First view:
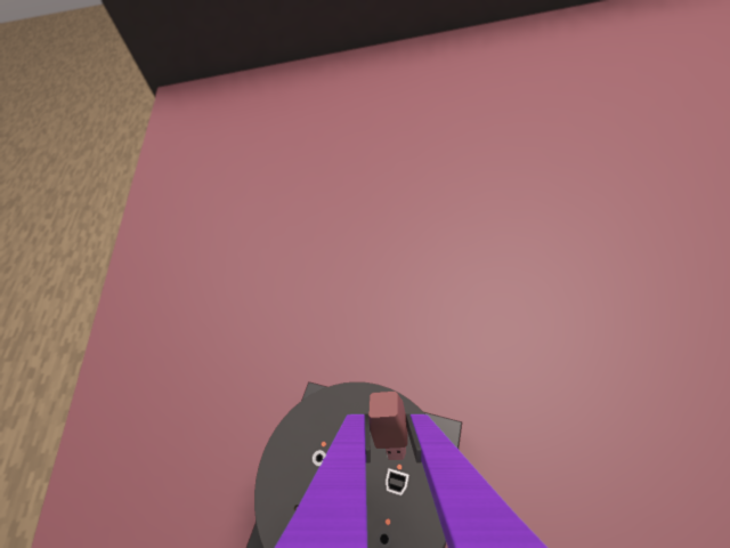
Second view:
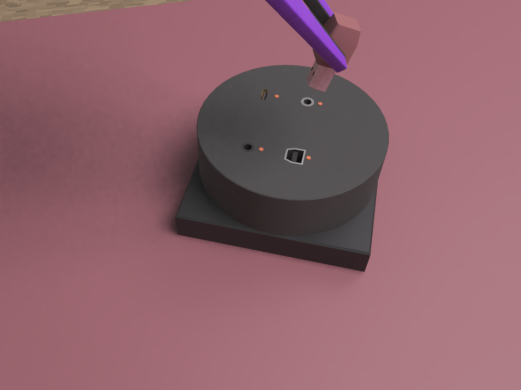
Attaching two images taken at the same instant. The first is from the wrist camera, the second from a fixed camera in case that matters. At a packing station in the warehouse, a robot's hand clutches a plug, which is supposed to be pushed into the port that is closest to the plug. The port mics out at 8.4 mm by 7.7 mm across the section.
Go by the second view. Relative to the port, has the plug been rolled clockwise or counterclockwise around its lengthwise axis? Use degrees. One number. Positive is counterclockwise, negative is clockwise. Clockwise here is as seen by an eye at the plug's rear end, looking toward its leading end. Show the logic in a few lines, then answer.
Across its leading end, its midline runs from (307, 82) to (323, 86)
Matched to the port, that would run from (307, 81) to (323, 88)
So it's rolled about 16° counterclockwise
Answer: +16
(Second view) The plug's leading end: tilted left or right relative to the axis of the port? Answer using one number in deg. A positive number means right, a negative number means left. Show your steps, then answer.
Leading end at (315, 84)
20 mm back along its center line: (336, 43)
If it were straight, that would be at (321, 44)
The difference has a component of 15.1 px right
At about 2.59 px/mm, that's 15.1 / 2.59 = 5.8 mm
Its rear end leans asin(5.8 / 20) = 17° that way, so its leading end points left
Answer: -17
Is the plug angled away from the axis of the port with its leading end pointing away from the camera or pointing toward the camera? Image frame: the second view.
Toward
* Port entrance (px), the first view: (396, 482)
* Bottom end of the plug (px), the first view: (396, 451)
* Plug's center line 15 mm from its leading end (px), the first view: (390, 428)
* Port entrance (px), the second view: (294, 155)
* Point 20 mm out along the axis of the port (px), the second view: (298, 125)
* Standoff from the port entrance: 44.4 mm
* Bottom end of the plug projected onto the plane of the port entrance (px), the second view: (304, 157)
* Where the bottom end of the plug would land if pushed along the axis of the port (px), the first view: (399, 471)
